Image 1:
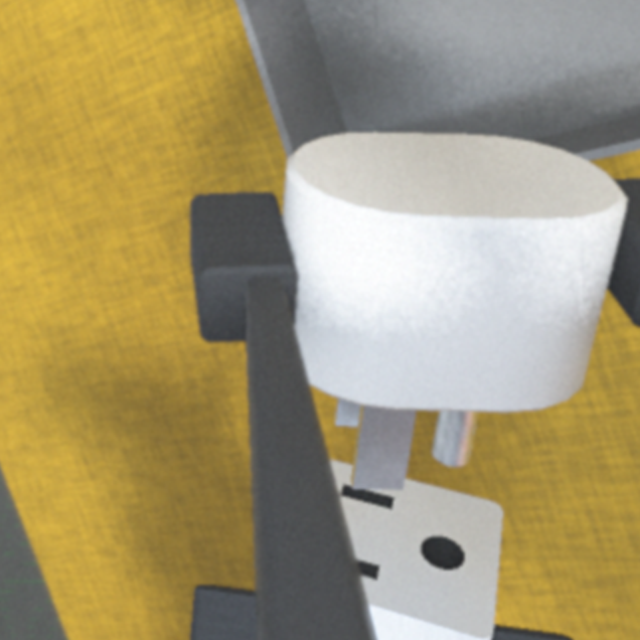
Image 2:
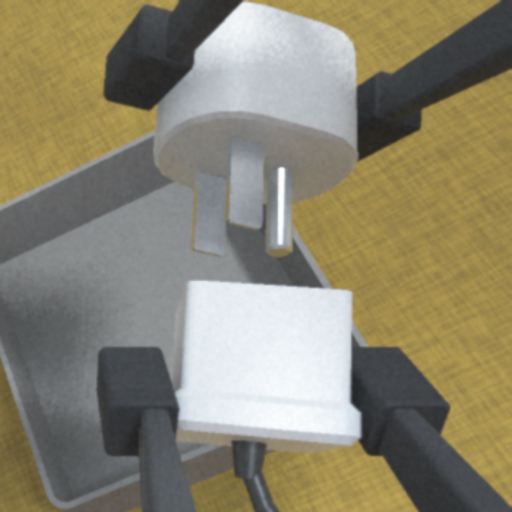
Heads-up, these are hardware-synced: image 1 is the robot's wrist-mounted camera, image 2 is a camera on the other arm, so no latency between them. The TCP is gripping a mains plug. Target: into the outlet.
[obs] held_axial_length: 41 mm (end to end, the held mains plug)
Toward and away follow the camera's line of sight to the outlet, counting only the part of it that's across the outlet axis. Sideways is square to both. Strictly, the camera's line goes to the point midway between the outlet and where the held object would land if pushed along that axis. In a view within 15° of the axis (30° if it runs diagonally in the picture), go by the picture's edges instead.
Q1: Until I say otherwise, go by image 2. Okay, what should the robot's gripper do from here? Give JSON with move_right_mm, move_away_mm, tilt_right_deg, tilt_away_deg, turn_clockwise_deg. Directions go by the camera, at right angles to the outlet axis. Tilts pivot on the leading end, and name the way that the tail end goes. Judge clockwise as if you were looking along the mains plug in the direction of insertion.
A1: {"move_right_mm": 1.4, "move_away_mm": -3.2, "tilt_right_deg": 1, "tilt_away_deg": -5, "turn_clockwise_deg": 20}
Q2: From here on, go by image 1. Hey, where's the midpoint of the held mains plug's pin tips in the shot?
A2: (405, 455)
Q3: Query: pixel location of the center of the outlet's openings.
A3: (397, 539)
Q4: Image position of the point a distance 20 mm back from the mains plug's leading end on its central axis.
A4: (426, 326)
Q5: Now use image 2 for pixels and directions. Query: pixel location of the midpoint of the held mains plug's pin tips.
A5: (250, 246)
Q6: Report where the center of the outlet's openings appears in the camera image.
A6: (255, 304)
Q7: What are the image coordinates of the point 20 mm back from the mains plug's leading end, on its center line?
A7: (253, 149)
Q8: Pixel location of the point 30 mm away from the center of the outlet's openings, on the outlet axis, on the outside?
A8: (262, 145)
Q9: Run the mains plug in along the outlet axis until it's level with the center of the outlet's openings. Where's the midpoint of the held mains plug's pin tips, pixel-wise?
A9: (247, 308)
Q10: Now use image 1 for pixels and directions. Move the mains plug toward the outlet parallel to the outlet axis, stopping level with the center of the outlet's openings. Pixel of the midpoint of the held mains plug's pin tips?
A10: (395, 520)
